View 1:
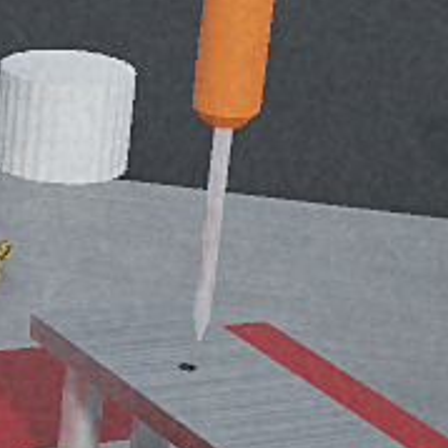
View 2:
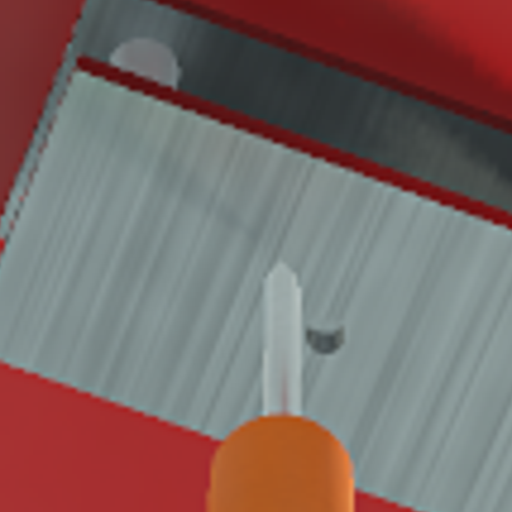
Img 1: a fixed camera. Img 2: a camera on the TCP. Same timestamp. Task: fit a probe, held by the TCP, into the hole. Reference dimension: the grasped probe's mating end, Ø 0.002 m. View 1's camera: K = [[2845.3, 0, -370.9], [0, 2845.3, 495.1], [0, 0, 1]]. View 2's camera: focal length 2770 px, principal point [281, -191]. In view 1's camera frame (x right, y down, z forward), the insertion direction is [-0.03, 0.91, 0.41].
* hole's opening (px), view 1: [187, 367]
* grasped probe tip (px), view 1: [198, 341]
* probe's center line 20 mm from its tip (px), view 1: [217, 180]
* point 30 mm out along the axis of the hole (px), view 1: [216, 119]
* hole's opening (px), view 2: [326, 336]
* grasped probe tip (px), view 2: [281, 263]
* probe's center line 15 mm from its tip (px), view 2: [281, 366]
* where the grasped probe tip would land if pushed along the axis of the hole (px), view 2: [281, 256]
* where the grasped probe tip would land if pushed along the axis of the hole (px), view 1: [197, 349]
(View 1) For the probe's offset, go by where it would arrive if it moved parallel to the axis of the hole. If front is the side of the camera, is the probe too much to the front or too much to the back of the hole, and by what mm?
Too much to the back, 6.1 mm.
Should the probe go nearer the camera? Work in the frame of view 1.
Yes
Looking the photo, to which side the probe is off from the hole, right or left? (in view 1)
Right
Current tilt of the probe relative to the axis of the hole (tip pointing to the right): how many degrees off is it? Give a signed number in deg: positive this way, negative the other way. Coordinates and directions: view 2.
0
